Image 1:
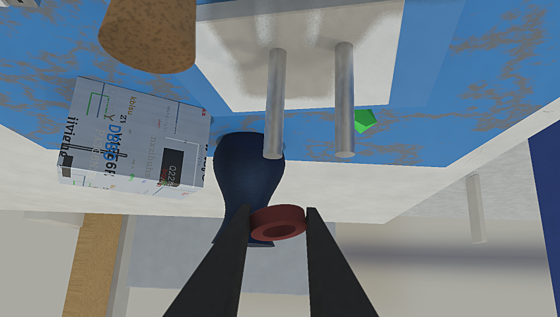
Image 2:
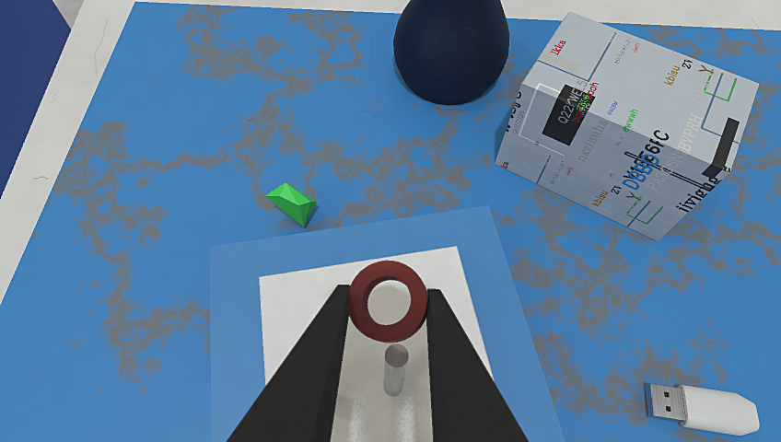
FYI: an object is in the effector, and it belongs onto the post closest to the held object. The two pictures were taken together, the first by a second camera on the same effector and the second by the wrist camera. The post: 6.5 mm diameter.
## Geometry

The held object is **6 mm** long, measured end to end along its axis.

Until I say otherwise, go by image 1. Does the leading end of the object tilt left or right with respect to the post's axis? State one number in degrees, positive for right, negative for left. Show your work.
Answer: Leading end at (276, 215)
10 mm back along its center line: (281, 243)
If it were straight, that would be at (275, 245)
The difference has a component of 5.5 px right
At about 3.03 px/mm, that's 5.5 / 3.03 = 1.8 mm
Its back end leans asin(1.8 / 10) = 10° that way, so its leading end points left
Answer: -10
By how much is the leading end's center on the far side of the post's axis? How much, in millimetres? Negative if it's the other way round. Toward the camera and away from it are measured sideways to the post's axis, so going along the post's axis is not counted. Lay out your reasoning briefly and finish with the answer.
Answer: Image 1: leading end at (276, 215), post at (272, 156)
Image 2: leading end at (390, 303), post at (396, 355)
Let g be the gap along the axis, d the offset away from image 1's camera, and s the offset to the right in image 1
s ≈ 2.5 mm
In image 1 it looks 20.0 mm out along the axis: 0.95 g + 0.3 d = 20.0
In image 2 it looks 12.1 mm out along the axis: 0.26 g + 0.96 d - 0.06 s = 12.1
Solving: g = 18.6 mm, d = 7.7 mm
Answer: +7.7
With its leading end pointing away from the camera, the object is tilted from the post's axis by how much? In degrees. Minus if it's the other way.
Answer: +13
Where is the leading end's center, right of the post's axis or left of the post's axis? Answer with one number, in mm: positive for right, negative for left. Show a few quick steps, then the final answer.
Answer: Leading end at (276, 215), post at (272, 156)
Gap along the axis ≈ 18.5 mm
Pushed straight on, it lands at (279, 163)
Its miss has a component of 7.1 px right
Scale that way ≈ 2.89 px/mm
Offset = 7.1 / 2.89 = 2.5 mm
Answer: +2.5
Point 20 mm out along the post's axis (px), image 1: (269, 215)
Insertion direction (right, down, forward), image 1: [0.04, -0.95, 0.29]
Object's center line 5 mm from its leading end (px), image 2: (386, 300)
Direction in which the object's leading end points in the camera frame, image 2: [0.18, 0.29, 0.94]
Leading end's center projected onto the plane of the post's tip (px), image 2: (389, 327)
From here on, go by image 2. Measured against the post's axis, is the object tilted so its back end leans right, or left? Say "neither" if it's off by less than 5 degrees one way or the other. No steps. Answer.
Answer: Left
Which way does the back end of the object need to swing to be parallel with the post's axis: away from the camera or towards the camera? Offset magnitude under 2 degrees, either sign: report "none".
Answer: Away
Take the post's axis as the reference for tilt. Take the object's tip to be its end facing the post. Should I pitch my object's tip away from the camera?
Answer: No.
